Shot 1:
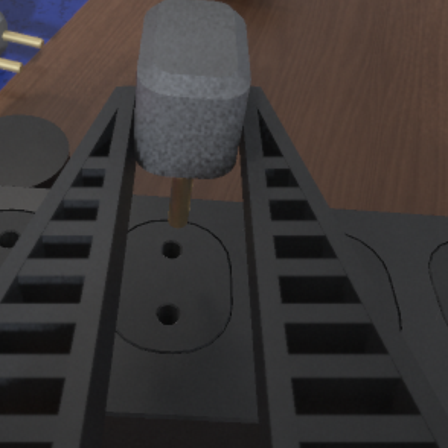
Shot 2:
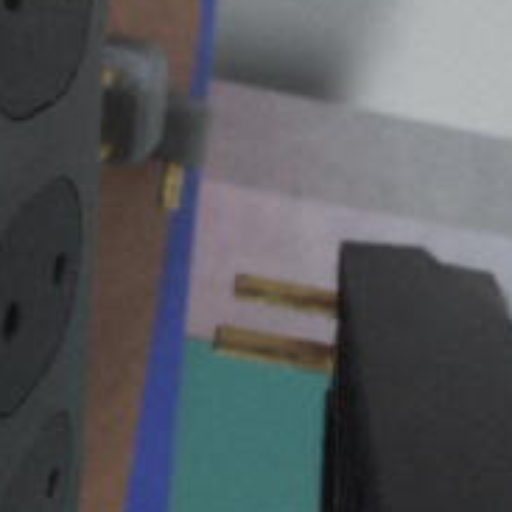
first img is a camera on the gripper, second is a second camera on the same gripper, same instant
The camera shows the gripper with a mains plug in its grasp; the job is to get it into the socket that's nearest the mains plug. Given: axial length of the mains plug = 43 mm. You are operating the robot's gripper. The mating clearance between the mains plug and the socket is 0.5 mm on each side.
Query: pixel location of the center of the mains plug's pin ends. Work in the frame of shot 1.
(179, 190)

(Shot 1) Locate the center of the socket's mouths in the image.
(170, 280)

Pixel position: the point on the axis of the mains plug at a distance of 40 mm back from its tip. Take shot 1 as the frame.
(194, 47)

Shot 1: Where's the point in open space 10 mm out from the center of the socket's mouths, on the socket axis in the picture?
(172, 255)

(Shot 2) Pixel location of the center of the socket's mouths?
(37, 293)

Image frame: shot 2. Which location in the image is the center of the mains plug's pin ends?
(225, 310)

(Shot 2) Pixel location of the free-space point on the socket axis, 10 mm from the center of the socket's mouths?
(106, 306)

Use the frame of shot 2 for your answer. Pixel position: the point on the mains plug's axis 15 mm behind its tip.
(322, 328)

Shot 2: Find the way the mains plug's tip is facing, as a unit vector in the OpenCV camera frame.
[-0.98, -0.18, -0.04]

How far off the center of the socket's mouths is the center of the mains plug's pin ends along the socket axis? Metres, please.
0.0266 m

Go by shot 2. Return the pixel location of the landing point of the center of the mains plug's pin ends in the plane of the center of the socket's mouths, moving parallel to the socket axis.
(52, 277)

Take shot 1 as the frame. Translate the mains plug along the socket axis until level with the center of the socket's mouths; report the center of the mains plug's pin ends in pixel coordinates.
(171, 260)

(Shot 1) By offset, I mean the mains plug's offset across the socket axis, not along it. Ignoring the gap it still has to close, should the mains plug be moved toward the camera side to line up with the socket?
Yes

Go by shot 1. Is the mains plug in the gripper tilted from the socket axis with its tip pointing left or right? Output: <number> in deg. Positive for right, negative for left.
0
